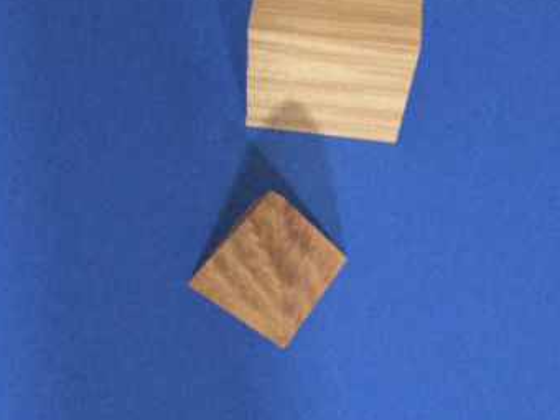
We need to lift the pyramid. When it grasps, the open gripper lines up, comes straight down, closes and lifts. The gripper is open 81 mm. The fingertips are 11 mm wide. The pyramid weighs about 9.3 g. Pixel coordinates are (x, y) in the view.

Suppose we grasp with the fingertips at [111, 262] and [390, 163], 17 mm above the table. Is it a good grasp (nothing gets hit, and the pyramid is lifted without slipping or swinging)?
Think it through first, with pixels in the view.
Way in: clear.
The fingers overlap it by 18 mm from their tips.
They meet a corner or a slope.
That's too steep for friction to hold.
Answer: No
